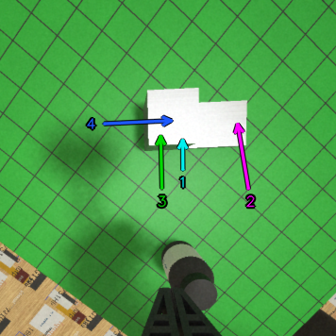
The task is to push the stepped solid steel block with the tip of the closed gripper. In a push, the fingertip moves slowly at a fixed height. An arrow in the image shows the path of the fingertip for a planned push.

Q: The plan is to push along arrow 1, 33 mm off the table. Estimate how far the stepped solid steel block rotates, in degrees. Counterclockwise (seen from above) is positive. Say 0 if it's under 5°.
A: 0
